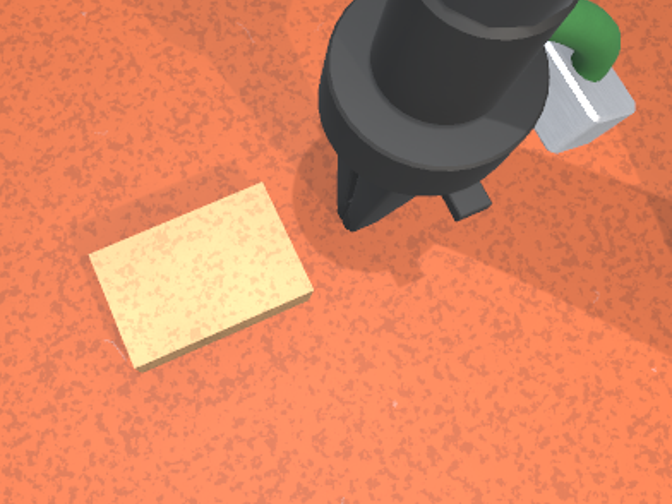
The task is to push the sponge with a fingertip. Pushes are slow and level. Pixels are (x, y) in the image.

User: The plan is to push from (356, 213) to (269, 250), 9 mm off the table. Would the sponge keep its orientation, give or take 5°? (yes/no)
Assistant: yes
